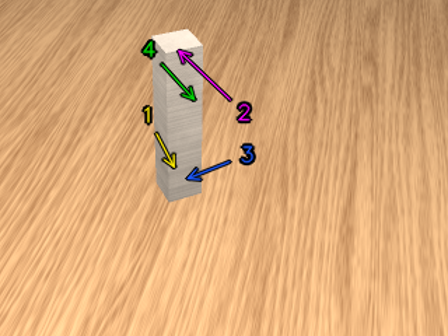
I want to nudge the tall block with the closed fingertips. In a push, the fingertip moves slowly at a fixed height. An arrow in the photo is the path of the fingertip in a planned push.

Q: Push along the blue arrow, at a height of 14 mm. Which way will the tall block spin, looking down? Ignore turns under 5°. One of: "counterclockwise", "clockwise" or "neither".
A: clockwise
